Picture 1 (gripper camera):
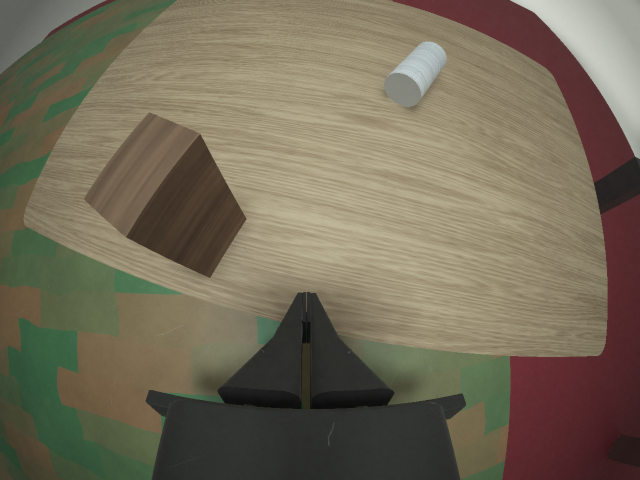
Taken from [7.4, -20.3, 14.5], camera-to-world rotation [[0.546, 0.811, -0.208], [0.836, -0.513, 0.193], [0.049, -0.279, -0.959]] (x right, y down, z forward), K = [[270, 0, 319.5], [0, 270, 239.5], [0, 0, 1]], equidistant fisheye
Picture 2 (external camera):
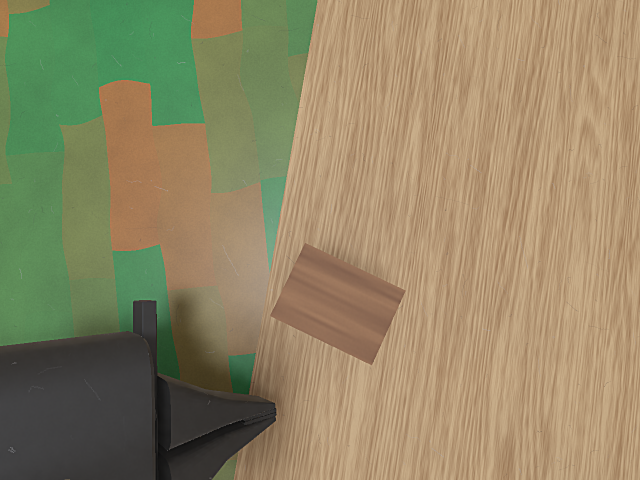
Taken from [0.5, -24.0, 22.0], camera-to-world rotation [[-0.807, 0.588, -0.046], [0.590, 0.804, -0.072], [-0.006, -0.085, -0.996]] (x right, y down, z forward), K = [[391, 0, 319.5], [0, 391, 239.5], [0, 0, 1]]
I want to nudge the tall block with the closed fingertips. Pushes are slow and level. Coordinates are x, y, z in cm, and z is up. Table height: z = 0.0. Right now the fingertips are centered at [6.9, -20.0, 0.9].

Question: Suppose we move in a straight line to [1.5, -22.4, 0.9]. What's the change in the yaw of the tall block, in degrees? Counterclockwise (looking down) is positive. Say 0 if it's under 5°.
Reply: 0
